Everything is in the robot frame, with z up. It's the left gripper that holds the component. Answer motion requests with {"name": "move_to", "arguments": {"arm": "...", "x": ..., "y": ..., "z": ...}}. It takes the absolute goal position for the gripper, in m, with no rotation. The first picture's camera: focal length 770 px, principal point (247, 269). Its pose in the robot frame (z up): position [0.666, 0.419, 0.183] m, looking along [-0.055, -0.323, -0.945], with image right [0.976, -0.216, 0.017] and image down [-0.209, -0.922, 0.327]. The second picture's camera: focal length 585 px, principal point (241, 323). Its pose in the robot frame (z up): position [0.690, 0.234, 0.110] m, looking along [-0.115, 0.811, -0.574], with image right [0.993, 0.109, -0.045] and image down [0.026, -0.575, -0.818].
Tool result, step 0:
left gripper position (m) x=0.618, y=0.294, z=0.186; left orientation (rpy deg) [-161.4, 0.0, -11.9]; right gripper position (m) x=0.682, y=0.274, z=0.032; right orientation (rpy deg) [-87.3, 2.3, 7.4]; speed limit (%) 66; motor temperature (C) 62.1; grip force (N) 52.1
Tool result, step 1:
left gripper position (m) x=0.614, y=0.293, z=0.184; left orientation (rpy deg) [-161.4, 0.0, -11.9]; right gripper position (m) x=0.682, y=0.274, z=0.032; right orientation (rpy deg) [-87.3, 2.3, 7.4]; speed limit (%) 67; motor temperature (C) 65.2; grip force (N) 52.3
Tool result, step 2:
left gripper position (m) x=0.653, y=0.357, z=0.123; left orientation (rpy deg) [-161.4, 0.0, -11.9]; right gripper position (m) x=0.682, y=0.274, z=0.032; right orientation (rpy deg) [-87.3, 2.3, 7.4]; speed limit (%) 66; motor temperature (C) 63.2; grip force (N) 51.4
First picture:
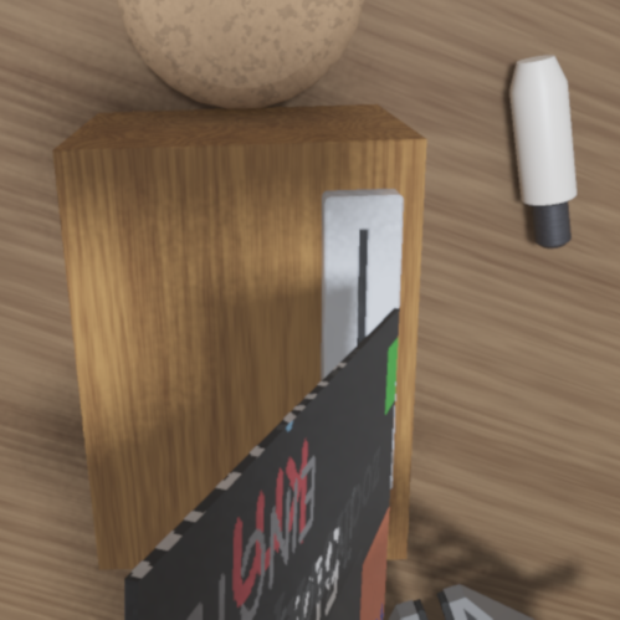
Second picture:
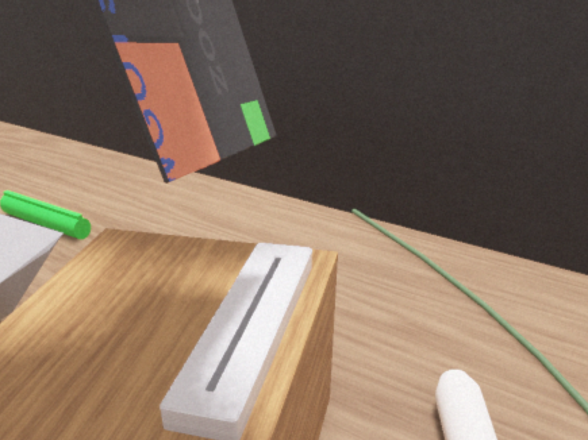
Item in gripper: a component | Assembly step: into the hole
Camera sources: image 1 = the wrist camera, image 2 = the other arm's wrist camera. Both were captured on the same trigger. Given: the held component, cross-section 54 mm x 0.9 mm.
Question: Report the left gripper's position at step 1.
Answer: x=0.614, y=0.293, z=0.184
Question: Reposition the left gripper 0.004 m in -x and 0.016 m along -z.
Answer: {"name": "move_to", "arguments": {"arm": "left", "x": 0.649, "y": 0.357, "z": 0.107}}
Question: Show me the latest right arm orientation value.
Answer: [-87.3, 2.3, 7.4]
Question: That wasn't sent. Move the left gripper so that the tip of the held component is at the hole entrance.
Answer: {"name": "move_to", "arguments": {"arm": "left", "x": 0.655, "y": 0.359, "z": 0.086}}
